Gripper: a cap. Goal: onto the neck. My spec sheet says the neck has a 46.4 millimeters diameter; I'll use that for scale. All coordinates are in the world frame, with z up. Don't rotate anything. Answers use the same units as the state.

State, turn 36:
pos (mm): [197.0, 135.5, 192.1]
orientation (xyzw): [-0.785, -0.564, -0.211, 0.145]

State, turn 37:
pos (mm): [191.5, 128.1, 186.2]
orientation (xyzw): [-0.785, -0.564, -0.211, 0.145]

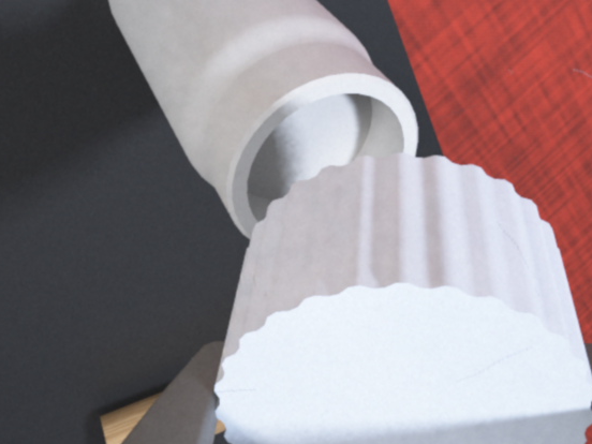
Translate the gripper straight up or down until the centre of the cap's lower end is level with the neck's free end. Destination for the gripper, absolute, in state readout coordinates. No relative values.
[191.5, 128.1, 146.3]
